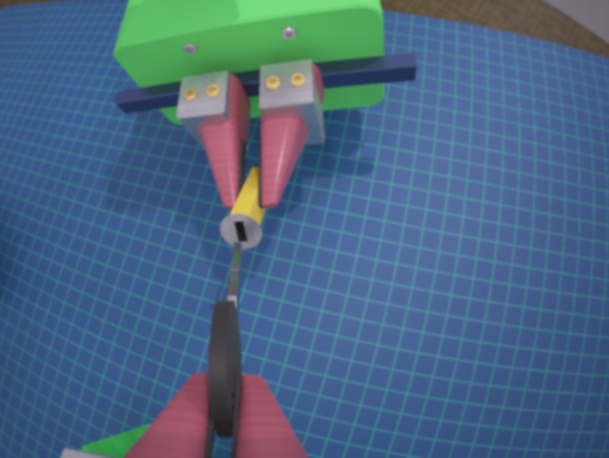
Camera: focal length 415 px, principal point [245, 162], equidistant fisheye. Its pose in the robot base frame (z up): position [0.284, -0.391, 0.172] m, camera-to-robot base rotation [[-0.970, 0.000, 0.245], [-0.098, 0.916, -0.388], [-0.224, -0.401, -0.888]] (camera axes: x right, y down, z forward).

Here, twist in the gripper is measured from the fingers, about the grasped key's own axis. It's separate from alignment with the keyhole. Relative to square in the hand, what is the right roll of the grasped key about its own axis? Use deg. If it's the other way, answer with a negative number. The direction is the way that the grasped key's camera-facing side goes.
-5
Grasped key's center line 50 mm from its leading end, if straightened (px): [181, 384]
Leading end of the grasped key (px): [238, 244]
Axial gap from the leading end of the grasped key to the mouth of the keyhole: 2 mm

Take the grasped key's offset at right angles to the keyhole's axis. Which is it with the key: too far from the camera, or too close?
Too far from the camera, 3 mm.

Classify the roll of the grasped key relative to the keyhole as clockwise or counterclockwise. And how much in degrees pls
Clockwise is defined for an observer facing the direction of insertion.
Clockwise, 6°

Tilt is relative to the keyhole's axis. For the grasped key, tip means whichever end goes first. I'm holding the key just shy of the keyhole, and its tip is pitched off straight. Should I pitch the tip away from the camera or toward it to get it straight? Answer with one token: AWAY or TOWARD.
TOWARD

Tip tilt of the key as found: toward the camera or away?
As found, the tip is tilted 6° away from the camera.

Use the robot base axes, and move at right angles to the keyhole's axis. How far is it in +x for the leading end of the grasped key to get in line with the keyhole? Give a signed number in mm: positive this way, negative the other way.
-1
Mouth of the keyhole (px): [240, 231]

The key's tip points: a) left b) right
a

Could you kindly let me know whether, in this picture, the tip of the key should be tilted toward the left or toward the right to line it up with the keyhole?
The tip should be tilted toward the right.
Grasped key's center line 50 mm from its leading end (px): [226, 384]
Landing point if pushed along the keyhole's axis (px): [240, 240]

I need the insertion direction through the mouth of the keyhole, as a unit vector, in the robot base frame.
[0.00, -0.75, -0.66]

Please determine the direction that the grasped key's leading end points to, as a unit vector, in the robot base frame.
[0.19, -0.72, -0.67]
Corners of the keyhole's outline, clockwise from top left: [233, 221], [243, 221], [247, 241], [238, 241]
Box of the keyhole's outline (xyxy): [233, 221, 247, 241]
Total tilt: 11°
